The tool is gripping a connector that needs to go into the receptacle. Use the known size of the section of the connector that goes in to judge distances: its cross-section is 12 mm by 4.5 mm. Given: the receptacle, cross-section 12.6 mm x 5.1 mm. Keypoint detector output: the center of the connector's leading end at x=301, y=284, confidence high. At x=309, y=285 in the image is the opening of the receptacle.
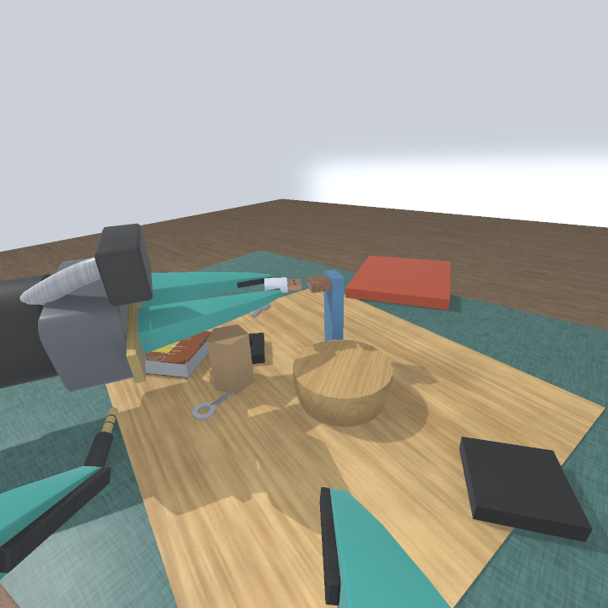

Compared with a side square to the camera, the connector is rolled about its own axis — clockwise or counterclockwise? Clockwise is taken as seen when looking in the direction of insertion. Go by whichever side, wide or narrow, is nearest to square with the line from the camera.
Clockwise

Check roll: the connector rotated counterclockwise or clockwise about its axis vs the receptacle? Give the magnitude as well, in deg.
Hard to tell from this view: probably between 39.0° clockwise and 5.0° clockwise. I'd look again from closer, or from another side.

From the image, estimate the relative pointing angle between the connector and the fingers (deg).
16.2°

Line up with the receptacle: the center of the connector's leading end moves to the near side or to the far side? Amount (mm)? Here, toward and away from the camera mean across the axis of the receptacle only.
Can't tell exactly from this view: probably between 8.0 mm to the near side and 6.0 mm to the far side. A closer look or another angle would help.

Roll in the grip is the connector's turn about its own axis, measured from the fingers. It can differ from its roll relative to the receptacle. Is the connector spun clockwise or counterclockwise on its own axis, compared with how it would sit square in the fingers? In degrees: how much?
Unclear from this view: probably between 22.0° clockwise and 12.0° counterclockwise. A closer look or another angle would help.

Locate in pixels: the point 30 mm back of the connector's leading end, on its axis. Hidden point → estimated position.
x=266, y=285

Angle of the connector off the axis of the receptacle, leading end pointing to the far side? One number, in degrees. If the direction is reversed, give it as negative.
-9.2

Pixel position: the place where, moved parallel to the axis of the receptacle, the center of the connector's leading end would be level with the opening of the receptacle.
x=307, y=283

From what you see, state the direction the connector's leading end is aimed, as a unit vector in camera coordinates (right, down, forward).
[0.99, -0.04, 0.09]

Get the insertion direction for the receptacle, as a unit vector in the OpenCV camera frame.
[0.96, -0.15, 0.25]

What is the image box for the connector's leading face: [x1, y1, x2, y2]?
[300, 278, 301, 290]

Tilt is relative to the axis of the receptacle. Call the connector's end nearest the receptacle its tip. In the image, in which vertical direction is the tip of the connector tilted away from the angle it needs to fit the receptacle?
Down

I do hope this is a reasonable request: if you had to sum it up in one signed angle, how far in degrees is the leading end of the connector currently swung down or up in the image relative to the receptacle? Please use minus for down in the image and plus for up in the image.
-6.0°
